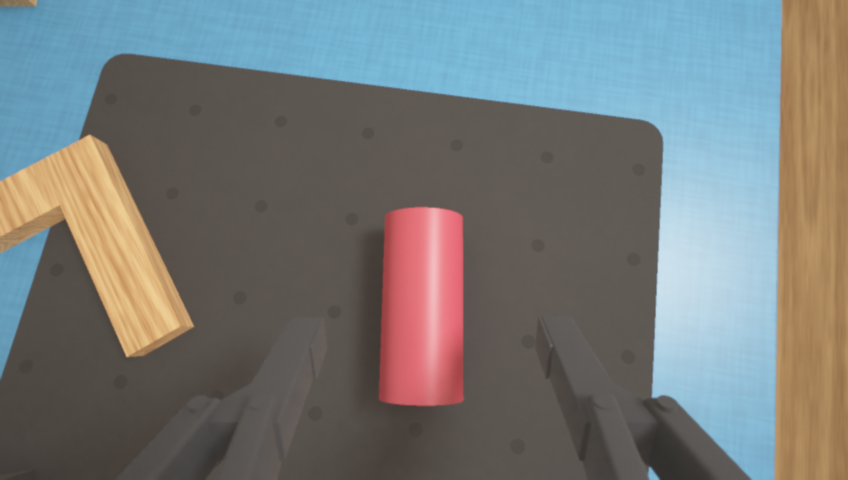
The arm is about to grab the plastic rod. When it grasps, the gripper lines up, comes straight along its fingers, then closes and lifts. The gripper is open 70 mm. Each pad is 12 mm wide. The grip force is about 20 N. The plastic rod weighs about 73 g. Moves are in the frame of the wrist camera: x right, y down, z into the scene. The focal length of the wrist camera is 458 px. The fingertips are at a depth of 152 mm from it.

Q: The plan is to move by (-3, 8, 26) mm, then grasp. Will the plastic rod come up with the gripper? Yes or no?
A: No

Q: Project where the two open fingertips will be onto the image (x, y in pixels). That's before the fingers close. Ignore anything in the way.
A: (332, 339) and (512, 339)

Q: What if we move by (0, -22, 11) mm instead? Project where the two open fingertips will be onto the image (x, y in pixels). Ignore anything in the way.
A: (332, 264) and (528, 263)

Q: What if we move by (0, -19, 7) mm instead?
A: (330, 273) and (531, 272)

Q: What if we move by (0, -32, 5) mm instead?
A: (328, 238) and (532, 237)

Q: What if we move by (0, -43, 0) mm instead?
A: (325, 205) and (536, 204)

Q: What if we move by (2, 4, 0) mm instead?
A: (330, 344) and (541, 343)

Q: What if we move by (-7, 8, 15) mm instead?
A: (316, 346) and (507, 346)

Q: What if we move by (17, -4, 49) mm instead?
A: (387, 302) and (546, 301)
